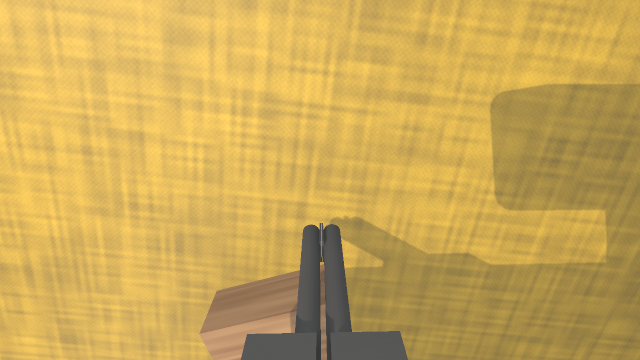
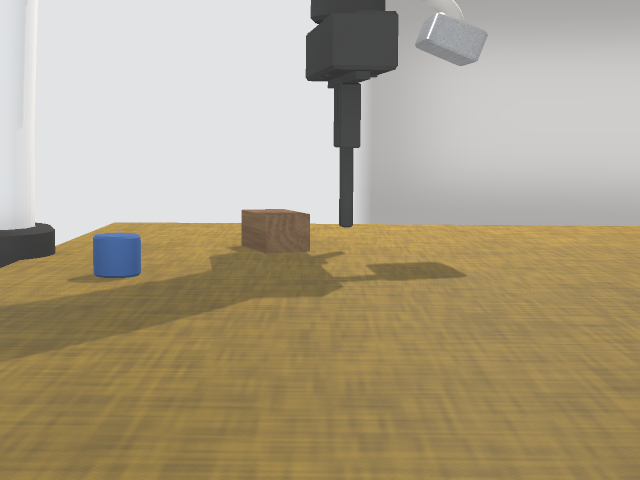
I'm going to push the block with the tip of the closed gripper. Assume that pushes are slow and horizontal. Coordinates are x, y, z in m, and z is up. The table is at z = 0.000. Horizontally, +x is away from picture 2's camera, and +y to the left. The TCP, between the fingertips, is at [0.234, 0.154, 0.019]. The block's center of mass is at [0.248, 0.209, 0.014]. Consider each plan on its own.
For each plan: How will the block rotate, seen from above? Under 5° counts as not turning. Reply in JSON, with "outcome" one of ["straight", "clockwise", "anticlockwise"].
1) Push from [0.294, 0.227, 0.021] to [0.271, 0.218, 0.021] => {"outcome": "straight"}
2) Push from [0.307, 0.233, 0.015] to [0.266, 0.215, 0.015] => {"outcome": "straight"}
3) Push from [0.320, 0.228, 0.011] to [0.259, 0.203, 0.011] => {"outcome": "clockwise"}
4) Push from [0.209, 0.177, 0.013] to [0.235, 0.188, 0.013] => {"outcome": "anticlockwise"}
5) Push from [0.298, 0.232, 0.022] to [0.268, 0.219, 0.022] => {"outcome": "straight"}
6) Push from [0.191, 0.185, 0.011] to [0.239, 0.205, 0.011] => {"outcome": "straight"}
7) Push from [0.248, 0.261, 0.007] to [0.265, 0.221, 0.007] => {"outcome": "clockwise"}
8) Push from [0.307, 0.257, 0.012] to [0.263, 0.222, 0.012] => {"outcome": "straight"}
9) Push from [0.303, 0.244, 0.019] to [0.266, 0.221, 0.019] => {"outcome": "straight"}
